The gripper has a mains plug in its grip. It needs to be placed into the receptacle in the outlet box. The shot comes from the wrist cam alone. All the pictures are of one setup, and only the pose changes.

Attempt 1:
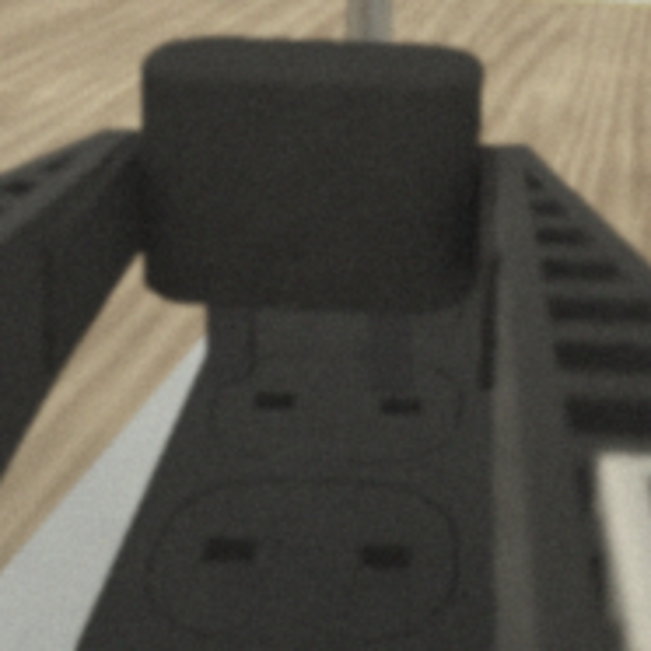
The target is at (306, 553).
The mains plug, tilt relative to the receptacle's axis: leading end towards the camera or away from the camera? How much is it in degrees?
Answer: 0 degrees
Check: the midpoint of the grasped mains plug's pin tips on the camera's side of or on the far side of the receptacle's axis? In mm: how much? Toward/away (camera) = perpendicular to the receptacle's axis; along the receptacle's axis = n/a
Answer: 0.0 mm
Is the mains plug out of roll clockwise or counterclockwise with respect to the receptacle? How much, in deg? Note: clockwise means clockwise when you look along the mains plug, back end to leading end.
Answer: 0 degrees
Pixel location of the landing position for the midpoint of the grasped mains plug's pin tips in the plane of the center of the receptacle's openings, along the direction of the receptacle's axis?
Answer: (306, 553)

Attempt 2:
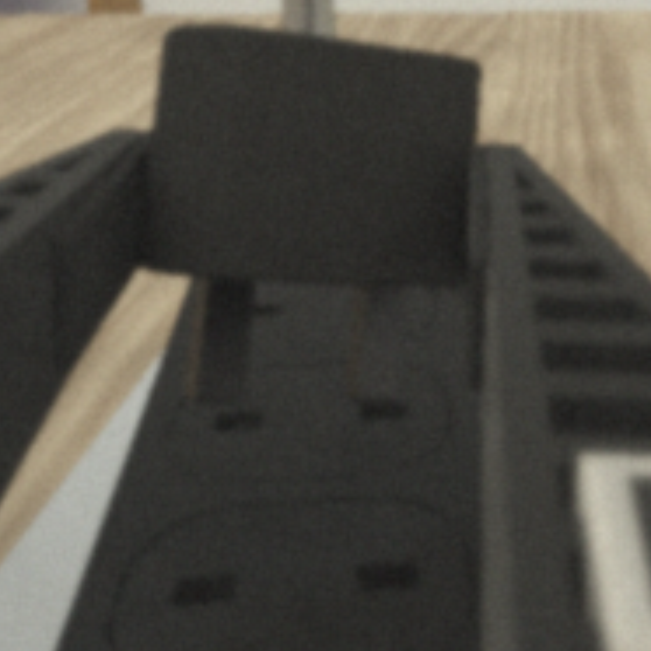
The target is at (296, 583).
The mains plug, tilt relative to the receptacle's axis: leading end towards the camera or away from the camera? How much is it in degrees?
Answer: Towards, 19 degrees
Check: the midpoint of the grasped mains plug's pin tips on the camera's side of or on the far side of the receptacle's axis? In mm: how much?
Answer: Far side, 12.2 mm
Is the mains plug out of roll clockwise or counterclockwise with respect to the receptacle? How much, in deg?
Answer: Counterclockwise, 25 degrees
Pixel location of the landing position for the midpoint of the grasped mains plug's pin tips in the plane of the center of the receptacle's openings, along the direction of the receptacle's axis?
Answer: (300, 521)

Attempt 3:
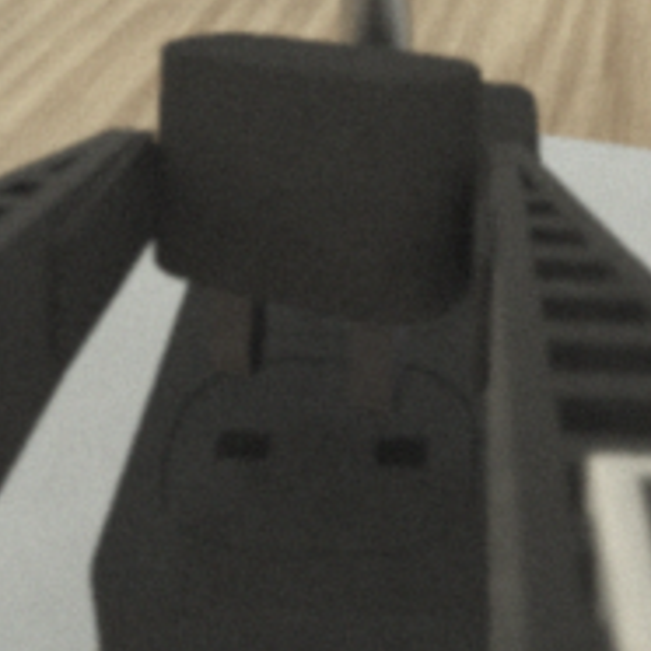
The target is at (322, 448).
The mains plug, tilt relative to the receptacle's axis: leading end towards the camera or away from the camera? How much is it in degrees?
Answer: Towards, 20 degrees
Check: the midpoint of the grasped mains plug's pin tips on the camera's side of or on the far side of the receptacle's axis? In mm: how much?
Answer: Far side, 0.5 mm
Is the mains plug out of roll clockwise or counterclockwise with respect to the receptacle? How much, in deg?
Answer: Clockwise, 24 degrees
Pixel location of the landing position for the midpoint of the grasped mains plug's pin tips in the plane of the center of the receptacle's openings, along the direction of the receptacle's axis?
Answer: (305, 446)

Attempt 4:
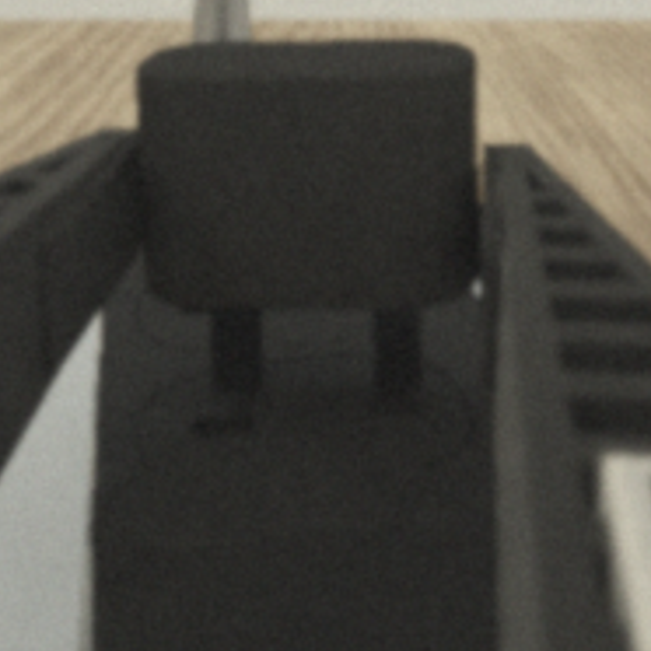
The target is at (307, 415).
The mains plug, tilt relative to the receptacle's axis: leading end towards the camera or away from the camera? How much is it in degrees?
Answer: Away, 2 degrees
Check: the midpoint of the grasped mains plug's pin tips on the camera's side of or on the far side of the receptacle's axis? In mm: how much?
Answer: Far side, 7.5 mm
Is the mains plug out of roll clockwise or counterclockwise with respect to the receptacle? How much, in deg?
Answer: Clockwise, 16 degrees
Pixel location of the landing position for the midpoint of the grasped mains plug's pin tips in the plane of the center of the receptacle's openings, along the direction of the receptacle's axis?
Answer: (318, 389)

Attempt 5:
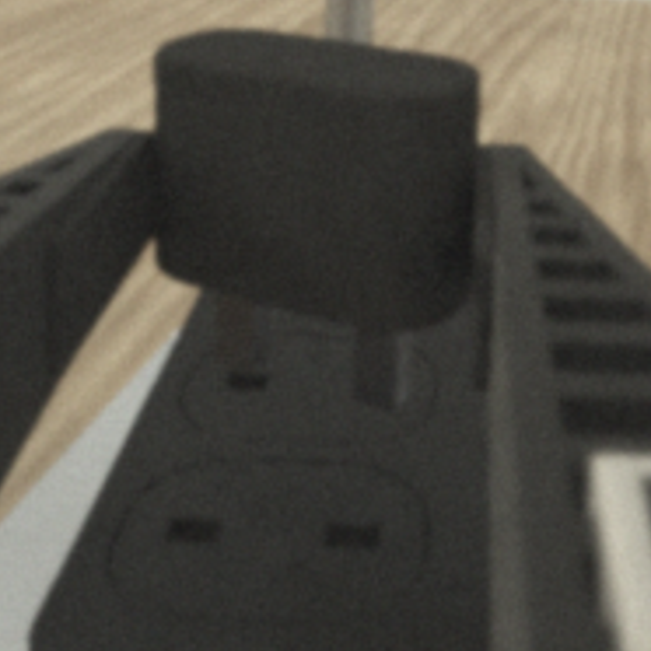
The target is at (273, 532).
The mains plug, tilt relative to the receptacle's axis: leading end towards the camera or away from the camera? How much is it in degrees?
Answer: 0 degrees
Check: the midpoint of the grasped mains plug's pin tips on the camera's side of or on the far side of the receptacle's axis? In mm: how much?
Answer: Far side, 2.9 mm
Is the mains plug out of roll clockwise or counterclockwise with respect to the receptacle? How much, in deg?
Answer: Clockwise, 22 degrees
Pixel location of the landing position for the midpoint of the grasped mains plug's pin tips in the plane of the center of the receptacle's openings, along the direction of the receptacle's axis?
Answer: (307, 517)

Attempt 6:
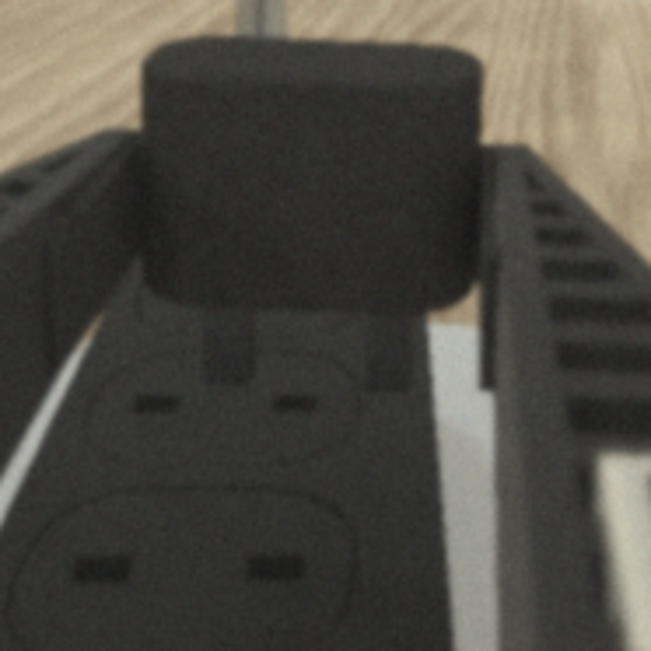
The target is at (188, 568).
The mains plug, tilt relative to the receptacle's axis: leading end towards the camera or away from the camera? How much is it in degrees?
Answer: 0 degrees
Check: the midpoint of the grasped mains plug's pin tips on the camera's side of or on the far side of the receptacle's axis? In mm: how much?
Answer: Far side, 11.8 mm
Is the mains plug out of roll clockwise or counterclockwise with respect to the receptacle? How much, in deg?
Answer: Clockwise, 4 degrees
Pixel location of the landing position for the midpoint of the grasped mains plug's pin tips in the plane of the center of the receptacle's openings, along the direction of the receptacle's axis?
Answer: (306, 503)

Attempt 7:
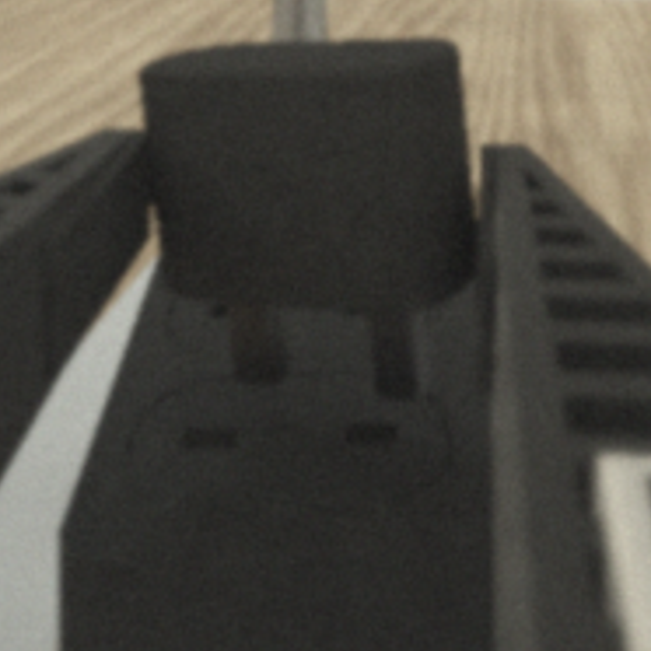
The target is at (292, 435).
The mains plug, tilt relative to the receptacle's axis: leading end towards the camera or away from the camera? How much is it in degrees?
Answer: Towards, 4 degrees
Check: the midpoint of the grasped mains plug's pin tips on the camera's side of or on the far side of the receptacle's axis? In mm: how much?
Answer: Far side, 0.9 mm
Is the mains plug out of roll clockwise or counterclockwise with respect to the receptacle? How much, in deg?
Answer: Clockwise, 29 degrees
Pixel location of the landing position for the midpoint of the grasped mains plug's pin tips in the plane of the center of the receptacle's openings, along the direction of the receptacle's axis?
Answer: (331, 431)

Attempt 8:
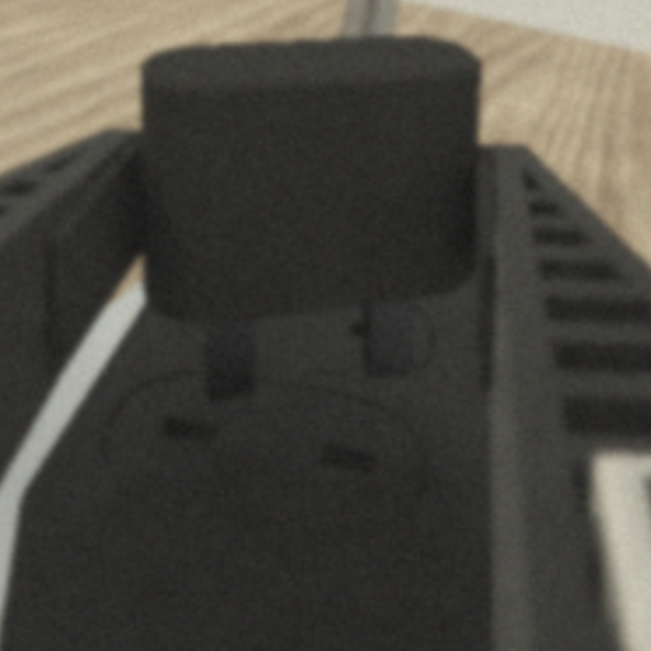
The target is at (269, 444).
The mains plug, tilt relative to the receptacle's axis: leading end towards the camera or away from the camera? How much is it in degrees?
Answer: Away, 2 degrees
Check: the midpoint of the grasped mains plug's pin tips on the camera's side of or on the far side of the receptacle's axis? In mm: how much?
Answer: Far side, 3.7 mm
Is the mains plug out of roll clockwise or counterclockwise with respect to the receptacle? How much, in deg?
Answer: Counterclockwise, 20 degrees
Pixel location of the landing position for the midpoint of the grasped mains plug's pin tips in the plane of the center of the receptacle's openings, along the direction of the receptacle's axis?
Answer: (300, 433)
